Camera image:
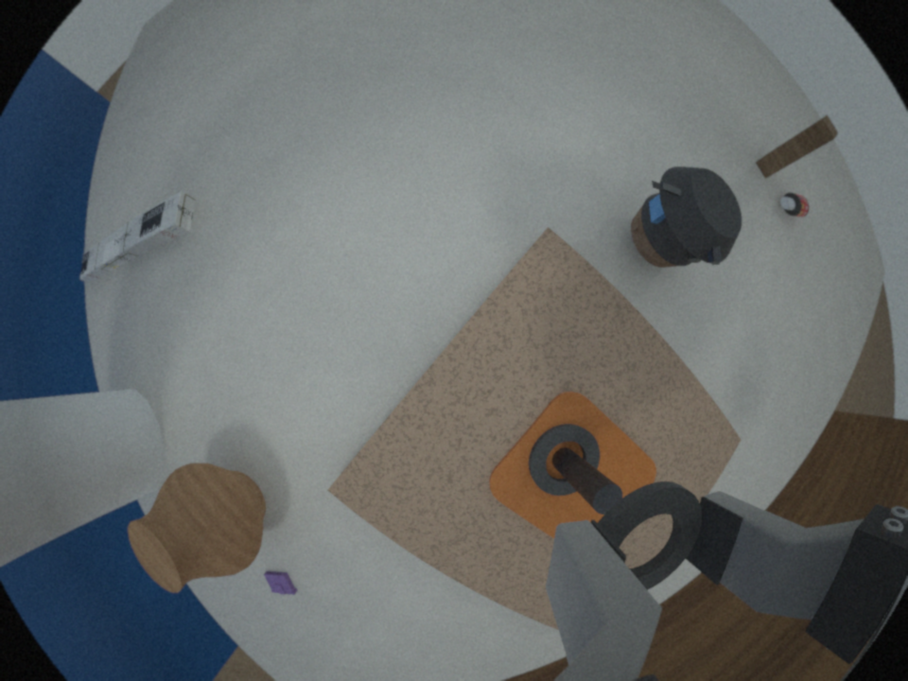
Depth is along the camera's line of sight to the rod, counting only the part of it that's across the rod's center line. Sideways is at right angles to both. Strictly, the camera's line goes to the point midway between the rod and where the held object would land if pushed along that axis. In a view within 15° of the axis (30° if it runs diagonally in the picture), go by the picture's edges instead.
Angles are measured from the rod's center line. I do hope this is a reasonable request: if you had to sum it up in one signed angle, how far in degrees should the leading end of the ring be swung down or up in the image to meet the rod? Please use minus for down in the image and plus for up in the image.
-3°
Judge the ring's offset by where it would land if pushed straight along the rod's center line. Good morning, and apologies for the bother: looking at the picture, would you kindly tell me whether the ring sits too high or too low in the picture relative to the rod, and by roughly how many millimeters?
Too low, by 2 mm
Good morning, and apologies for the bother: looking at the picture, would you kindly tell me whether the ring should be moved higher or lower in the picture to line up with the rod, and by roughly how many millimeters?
Higher, by 2 mm
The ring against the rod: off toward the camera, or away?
toward the camera
